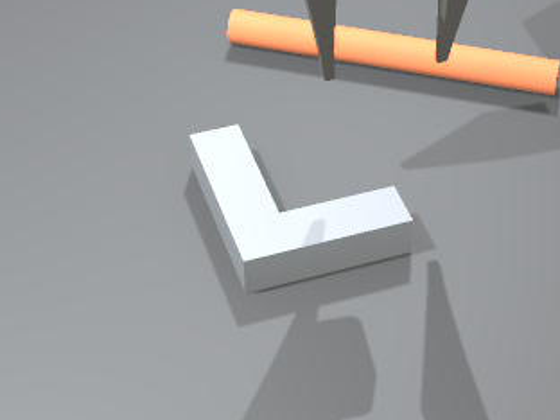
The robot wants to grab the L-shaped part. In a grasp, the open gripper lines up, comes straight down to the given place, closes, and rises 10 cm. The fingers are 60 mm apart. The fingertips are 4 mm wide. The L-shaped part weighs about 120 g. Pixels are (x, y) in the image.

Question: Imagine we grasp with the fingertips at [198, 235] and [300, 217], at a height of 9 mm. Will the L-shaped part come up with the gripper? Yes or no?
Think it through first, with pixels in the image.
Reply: Way in: clear.
The fingers overlap it by 17 mm from their tips.
Width at the pads: 29 mm
Once gripped, the pads press on it about 5° from head-on.
Weight: about 120 g
Center of mass: [281, 216], 17 mm horizontally from the middle of where it's gripped
The pads can hold that.
Answer: Yes
